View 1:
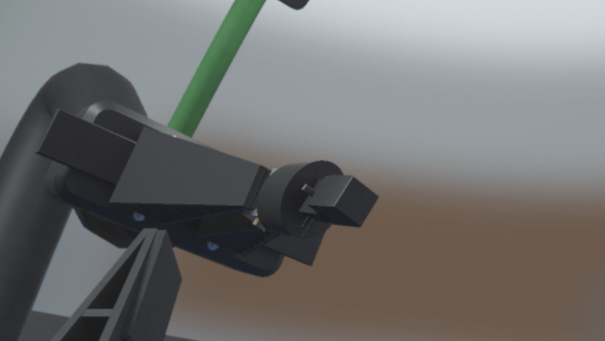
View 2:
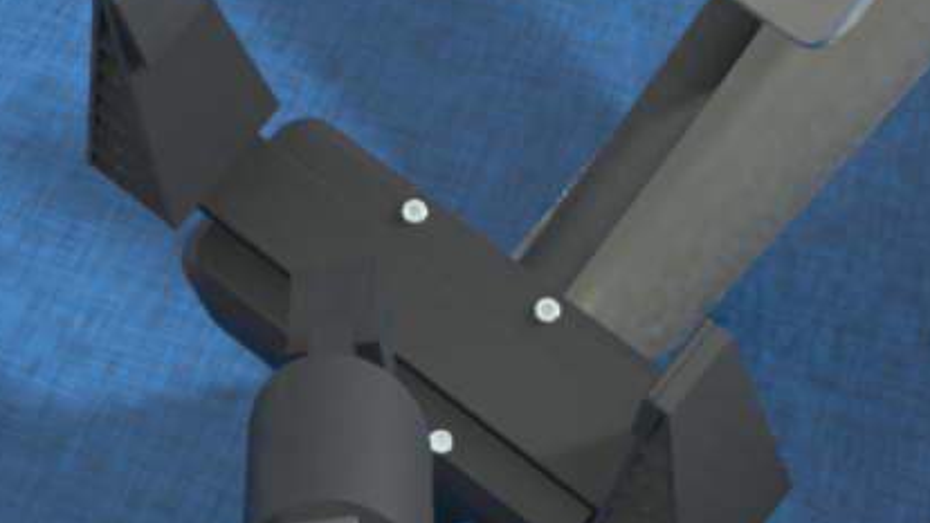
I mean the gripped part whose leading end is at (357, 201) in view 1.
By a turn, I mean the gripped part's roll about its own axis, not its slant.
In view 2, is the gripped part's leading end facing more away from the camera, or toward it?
Away
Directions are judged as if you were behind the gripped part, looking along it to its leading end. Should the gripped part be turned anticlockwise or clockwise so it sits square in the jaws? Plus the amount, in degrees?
Clockwise, 11.5°
